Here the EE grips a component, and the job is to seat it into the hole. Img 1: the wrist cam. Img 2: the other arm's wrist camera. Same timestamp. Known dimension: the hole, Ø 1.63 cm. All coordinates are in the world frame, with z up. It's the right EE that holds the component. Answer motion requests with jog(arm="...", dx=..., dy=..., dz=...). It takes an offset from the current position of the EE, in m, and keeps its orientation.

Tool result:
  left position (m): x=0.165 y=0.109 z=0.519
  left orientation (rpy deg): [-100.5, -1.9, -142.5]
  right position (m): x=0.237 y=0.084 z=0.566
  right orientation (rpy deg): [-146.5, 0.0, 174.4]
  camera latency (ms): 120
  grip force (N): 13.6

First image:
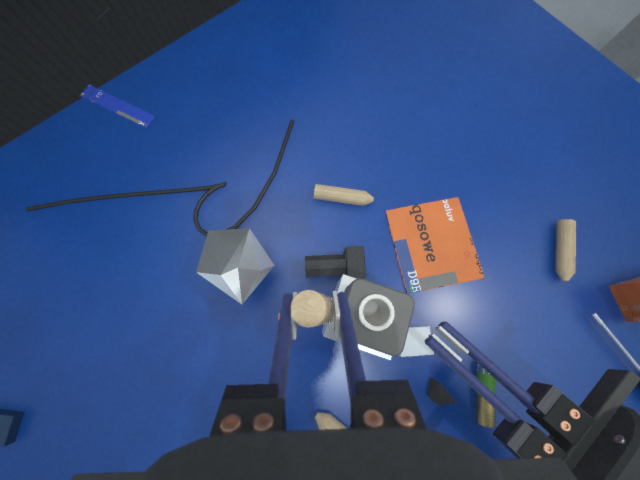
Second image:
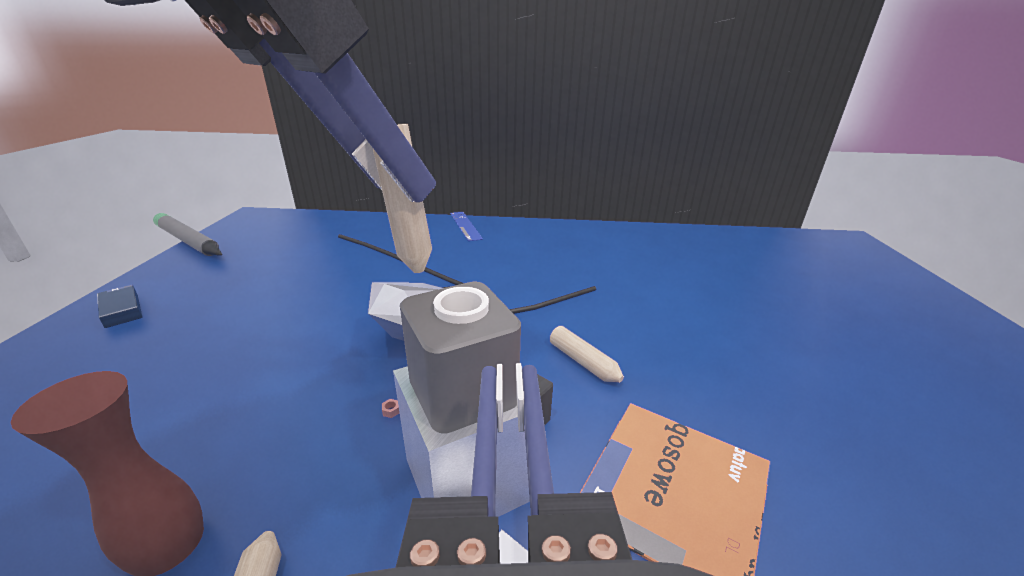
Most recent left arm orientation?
[-100.5, -1.9, -142.5]
